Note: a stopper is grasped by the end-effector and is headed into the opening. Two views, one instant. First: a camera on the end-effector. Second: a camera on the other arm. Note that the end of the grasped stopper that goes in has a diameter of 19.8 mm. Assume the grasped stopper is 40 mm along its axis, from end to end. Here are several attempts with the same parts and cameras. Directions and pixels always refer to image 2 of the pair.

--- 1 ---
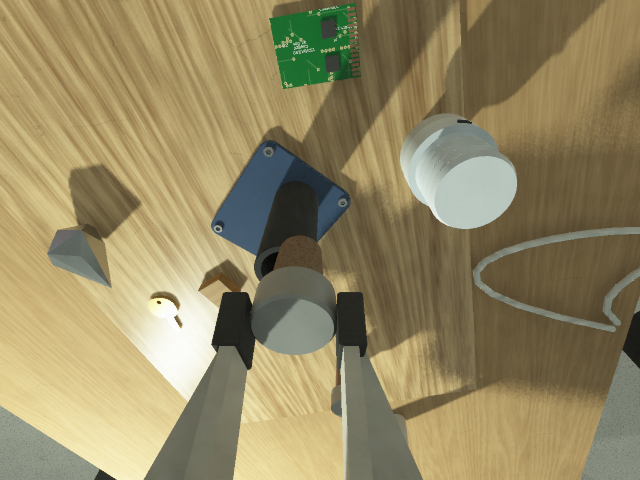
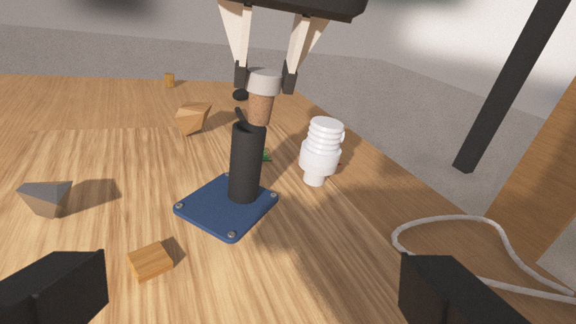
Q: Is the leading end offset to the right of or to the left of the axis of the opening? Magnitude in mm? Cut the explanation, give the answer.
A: 6 mm right

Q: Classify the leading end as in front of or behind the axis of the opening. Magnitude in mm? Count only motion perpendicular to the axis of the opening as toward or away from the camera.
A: 11 mm behind

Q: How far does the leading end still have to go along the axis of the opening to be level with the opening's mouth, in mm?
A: 1 mm

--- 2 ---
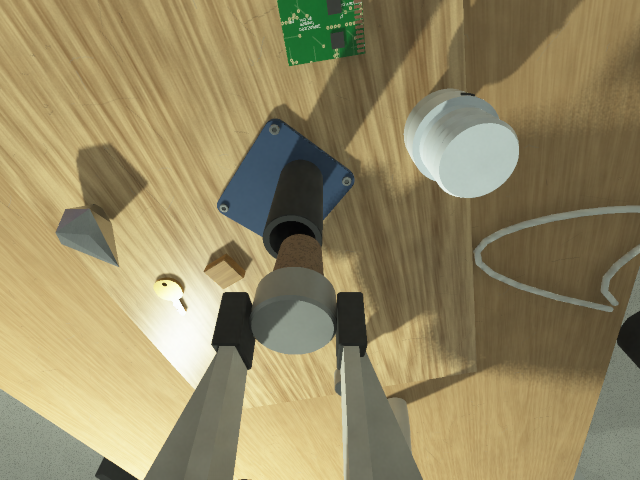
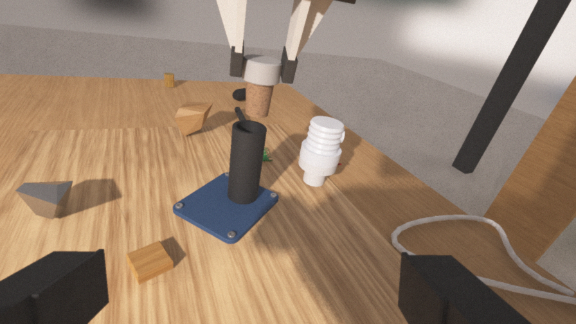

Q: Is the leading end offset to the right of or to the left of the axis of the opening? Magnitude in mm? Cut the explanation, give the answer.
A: 4 mm right

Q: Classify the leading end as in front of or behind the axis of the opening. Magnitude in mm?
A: 2 mm behind

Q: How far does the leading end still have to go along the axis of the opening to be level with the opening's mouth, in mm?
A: 11 mm
